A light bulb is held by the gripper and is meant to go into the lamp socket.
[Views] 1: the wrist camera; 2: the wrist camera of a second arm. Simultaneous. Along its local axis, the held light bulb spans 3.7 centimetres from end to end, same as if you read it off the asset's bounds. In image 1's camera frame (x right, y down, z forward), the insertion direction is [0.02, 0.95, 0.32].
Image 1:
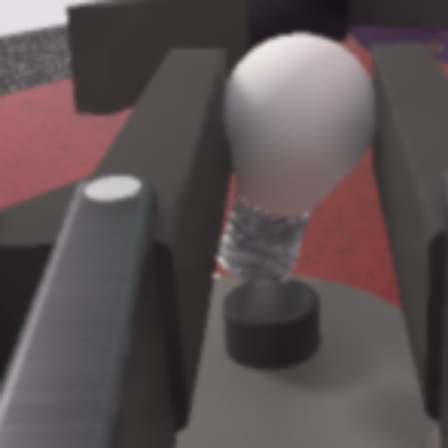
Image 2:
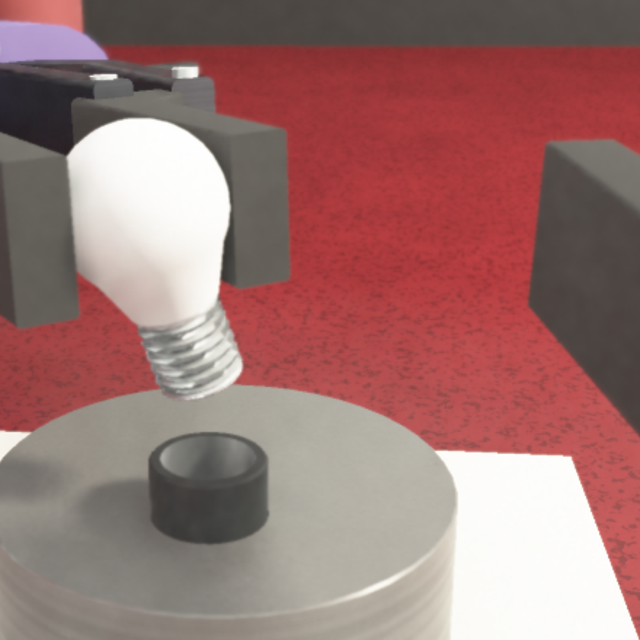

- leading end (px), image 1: (254, 265)
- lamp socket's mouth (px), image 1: (271, 298)
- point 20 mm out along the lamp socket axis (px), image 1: (265, 184)
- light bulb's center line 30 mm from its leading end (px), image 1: (308, 85)
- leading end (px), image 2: (201, 378)
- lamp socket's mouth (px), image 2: (208, 457)
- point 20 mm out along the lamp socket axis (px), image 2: (205, 315)
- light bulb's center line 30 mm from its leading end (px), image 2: (128, 178)
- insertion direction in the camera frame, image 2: [0.03, 0.95, 0.31]
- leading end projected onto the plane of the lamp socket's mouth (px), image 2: (203, 437)
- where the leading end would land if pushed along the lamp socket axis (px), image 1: (257, 316)
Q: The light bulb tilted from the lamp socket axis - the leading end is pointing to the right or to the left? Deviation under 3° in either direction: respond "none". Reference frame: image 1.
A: left
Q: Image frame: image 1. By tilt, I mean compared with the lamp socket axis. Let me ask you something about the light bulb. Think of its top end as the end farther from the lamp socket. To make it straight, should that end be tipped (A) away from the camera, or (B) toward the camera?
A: A
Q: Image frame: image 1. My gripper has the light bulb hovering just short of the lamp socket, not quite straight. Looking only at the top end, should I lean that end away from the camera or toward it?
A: Away from the camera.
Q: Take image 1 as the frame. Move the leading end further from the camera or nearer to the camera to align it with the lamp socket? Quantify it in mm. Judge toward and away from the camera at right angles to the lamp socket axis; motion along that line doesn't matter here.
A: further, 5 mm
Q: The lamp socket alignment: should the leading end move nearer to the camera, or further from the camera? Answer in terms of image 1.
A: further
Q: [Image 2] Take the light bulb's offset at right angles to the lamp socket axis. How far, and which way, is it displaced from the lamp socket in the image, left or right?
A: 1 mm left
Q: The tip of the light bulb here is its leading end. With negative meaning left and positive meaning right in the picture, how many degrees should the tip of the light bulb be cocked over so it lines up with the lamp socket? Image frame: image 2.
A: -16°
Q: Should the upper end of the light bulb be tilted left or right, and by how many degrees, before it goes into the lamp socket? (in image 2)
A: Right, 16 degrees
